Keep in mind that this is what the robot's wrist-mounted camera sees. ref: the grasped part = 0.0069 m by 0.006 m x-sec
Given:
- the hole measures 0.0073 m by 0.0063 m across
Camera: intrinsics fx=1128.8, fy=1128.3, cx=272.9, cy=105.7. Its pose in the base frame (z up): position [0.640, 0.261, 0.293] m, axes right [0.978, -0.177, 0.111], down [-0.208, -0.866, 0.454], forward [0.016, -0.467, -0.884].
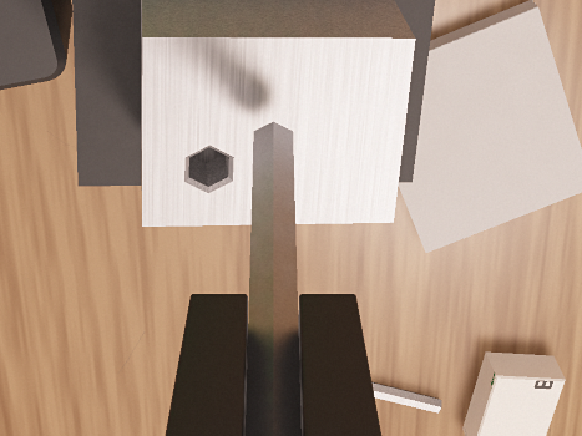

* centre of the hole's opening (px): (209, 169)
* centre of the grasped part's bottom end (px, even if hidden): (273, 139)
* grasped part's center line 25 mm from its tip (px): (273, 242)
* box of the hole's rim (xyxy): [189, 150, 229, 188]
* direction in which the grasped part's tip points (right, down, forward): [0.00, -0.53, 0.85]
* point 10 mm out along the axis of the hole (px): (213, 202)
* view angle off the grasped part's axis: 33.5°
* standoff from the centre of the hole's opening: 6.4 mm
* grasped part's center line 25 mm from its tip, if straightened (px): (294, 229)
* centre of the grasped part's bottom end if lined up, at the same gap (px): (211, 190)
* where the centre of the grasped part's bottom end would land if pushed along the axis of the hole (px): (268, 119)
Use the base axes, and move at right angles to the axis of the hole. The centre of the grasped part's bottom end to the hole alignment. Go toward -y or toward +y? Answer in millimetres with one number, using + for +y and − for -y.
-6.6
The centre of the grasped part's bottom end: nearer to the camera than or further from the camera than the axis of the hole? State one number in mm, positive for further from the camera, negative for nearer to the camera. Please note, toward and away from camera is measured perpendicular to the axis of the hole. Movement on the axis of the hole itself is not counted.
-7.1
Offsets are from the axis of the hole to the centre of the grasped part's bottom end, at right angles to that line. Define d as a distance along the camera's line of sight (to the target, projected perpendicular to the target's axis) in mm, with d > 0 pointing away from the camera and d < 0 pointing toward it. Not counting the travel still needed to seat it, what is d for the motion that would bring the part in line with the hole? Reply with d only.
7.1
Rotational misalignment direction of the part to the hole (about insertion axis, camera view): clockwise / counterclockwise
counterclockwise
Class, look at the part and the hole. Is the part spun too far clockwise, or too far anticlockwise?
anticlockwise
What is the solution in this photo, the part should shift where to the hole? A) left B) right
A
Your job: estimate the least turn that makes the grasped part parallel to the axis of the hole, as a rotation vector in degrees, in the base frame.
[-3, 7, 0]
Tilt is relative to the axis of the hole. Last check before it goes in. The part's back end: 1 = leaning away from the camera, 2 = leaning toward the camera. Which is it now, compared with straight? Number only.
1
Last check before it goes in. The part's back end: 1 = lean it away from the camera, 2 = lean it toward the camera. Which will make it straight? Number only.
2
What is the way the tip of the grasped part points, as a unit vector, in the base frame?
[0.12, 0.06, -0.99]
